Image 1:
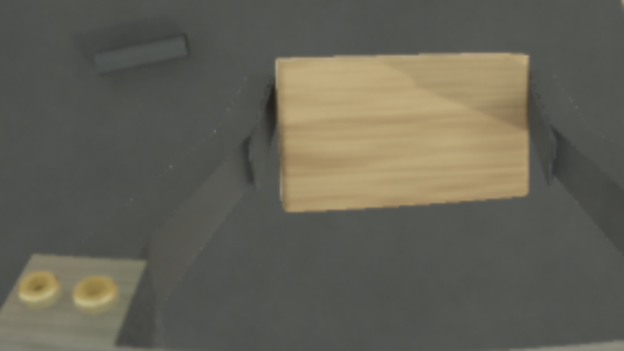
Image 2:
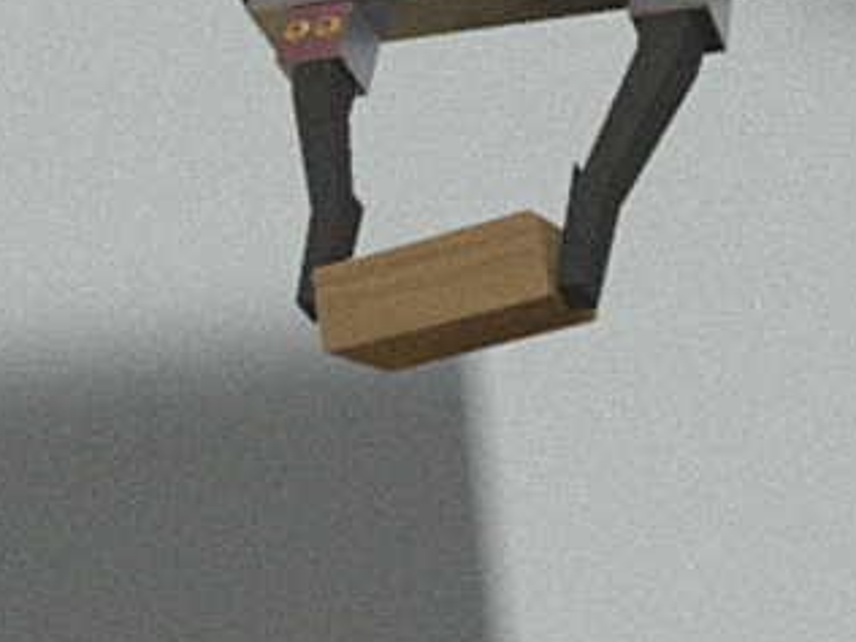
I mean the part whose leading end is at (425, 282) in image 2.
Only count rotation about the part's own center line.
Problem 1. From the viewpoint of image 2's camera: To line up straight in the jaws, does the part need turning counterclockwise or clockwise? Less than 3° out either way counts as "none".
Clockwise
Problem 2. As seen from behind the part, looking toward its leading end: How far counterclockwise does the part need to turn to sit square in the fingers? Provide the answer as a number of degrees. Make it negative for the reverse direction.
+11
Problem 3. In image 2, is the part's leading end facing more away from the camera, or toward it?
Toward
